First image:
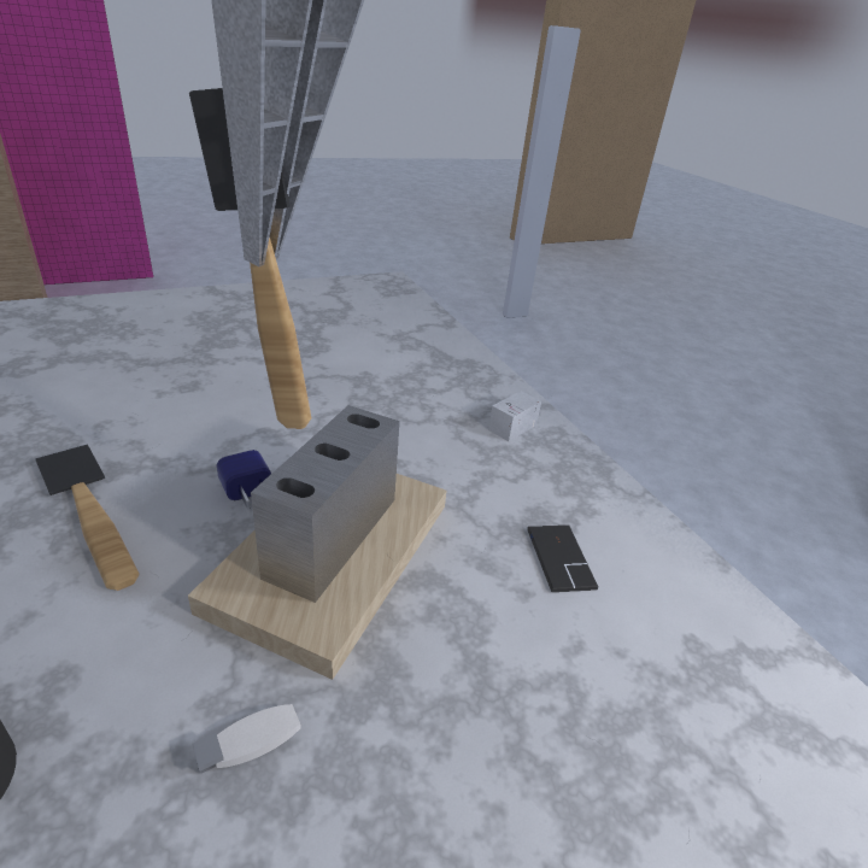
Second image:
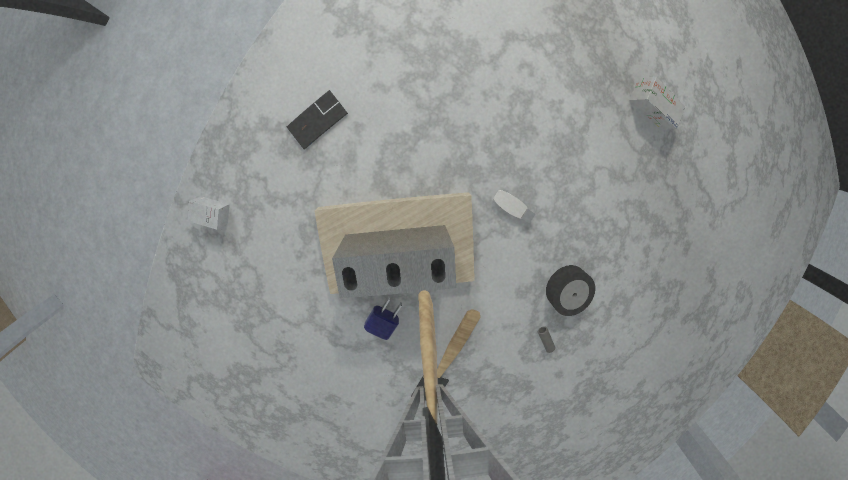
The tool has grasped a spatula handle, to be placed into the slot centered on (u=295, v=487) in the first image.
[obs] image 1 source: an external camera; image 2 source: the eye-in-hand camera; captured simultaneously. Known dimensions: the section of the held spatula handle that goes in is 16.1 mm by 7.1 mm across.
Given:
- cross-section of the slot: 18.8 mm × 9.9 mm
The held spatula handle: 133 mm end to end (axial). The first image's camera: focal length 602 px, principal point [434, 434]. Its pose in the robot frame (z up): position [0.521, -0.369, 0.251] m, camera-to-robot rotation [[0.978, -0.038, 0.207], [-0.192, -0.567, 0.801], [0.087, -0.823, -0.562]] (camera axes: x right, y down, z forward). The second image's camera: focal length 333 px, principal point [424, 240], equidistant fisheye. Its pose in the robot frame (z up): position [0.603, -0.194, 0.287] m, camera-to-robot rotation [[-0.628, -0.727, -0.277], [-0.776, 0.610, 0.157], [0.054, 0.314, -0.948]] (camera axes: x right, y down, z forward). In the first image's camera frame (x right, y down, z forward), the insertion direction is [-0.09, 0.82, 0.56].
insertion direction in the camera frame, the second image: [-0.05, -0.31, 0.95]
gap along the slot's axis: 25.2 mm
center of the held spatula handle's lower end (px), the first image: [295, 426]
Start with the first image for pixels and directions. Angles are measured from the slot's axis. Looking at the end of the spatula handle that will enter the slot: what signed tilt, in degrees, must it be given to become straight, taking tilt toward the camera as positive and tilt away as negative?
-7.9°
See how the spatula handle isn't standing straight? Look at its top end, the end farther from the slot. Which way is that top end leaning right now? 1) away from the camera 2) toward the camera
1
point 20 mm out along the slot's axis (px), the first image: [293, 452]
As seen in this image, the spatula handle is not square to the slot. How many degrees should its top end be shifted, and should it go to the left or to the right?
7.3 degrees, to the right
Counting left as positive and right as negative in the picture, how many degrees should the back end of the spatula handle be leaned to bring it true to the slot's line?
-7.3°
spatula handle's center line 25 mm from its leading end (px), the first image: [285, 375]
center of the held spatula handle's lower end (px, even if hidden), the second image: [425, 296]
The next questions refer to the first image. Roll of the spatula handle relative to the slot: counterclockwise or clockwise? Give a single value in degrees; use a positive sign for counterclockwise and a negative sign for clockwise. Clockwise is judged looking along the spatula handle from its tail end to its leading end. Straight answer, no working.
9.5
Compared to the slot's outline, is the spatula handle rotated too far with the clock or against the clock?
against
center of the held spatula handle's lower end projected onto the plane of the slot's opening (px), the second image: [423, 279]
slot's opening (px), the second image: [438, 270]
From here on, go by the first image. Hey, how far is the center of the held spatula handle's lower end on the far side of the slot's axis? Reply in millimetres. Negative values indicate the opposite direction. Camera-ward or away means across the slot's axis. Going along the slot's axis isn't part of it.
12.4
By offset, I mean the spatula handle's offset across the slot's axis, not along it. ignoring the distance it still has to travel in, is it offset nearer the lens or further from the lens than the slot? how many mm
further from the lens, 12.4 mm
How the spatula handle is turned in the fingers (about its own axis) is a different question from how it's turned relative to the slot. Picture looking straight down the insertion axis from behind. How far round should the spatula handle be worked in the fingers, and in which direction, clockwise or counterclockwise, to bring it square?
9.7° clockwise
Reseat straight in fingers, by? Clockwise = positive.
+9.7°
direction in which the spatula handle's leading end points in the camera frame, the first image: [0.07, 0.88, 0.47]
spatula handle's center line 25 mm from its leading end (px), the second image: [427, 322]
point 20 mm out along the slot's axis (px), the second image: [441, 283]
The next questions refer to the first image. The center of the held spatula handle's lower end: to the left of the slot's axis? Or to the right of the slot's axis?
right
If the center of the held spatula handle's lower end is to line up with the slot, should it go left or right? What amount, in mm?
left, 1.7 mm
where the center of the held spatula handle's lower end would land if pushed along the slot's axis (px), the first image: [298, 470]
